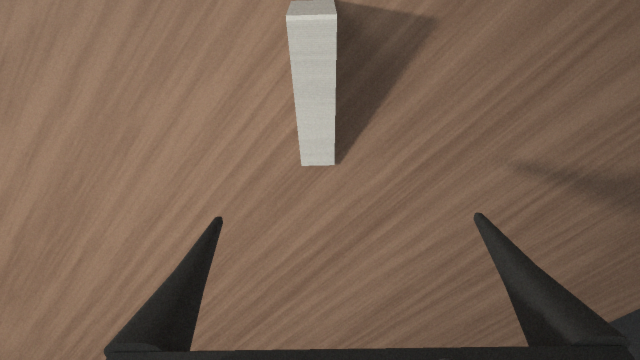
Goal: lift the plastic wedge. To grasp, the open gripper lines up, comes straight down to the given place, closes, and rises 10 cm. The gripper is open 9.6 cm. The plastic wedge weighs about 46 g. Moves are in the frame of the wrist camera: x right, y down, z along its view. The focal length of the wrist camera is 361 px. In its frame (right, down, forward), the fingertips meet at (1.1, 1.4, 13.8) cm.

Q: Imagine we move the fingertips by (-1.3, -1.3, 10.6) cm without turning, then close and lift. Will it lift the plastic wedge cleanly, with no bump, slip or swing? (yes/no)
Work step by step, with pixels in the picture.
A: Open fingertips: (246, 183) and (388, 181)
Their height above the table: 1.3 cm
Way in: clear.
Between the pads: nothing. They close 3.2 cm to the side of it.
Answer: no
